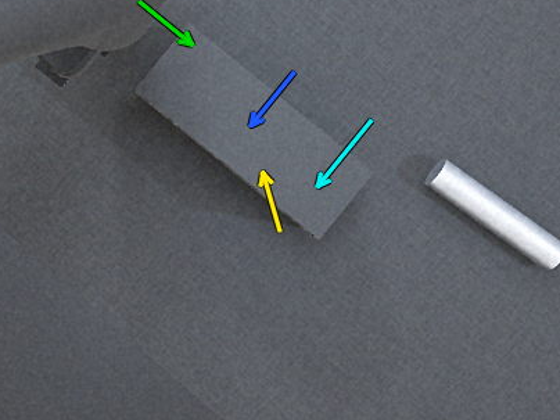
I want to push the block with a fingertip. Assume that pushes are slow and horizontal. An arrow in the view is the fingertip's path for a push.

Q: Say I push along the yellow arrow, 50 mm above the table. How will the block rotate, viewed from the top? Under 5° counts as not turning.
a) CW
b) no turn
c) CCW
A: c
